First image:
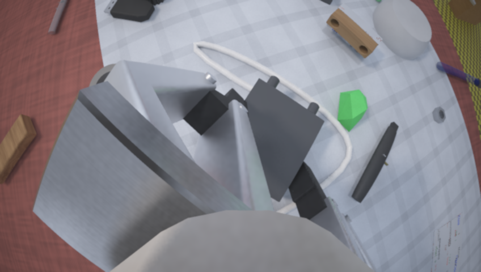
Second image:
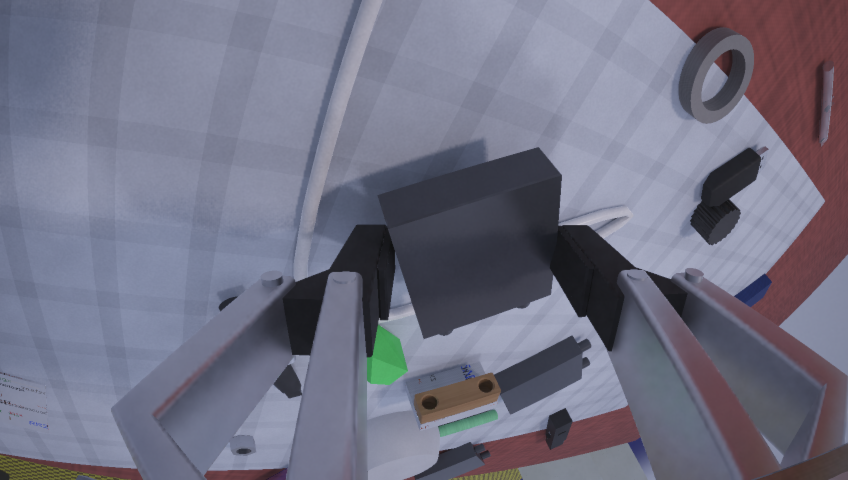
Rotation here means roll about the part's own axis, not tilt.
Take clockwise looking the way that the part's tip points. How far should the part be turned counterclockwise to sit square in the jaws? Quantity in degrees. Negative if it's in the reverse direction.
-15.8

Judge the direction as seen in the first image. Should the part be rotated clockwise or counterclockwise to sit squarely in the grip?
clockwise

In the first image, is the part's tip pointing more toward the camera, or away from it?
away

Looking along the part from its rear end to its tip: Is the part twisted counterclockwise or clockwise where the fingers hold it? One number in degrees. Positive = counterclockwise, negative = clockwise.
15.8

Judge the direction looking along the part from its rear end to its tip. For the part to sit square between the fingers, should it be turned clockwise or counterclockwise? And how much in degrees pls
clockwise, 15.8°
